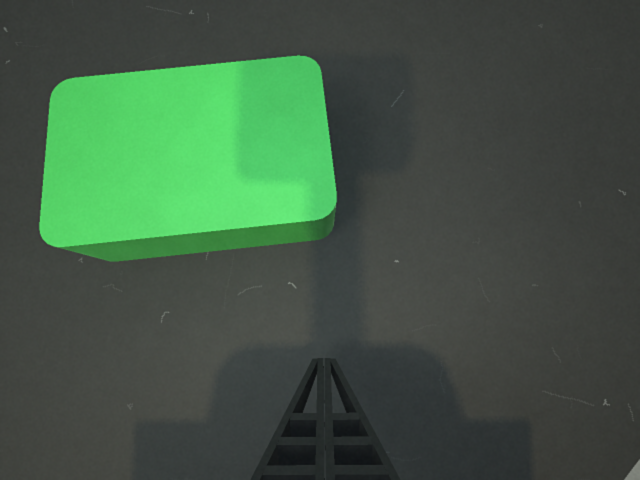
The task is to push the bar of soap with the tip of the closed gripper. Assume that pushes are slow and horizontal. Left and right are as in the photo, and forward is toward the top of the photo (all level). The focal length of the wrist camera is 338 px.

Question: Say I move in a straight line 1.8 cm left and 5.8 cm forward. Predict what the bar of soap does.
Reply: It slides, and turns counterclockwise by about 10° (seen from above).
